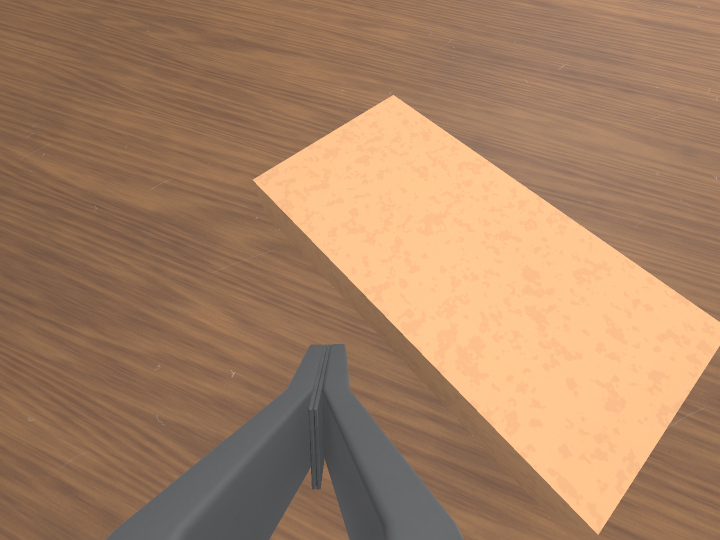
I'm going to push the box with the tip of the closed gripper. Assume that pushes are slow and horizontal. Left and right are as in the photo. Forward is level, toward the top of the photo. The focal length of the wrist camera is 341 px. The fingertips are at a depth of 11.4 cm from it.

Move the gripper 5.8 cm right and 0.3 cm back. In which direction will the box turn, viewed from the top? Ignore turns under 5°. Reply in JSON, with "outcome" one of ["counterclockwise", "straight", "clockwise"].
{"outcome": "counterclockwise"}

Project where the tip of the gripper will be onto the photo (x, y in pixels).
(504, 383)

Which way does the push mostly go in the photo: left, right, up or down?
right

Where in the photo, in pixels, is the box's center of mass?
(455, 262)

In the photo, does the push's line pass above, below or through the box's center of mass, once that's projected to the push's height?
Below it

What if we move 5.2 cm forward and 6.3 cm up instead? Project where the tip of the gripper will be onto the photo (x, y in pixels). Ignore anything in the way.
(316, 97)

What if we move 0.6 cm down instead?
(329, 376)
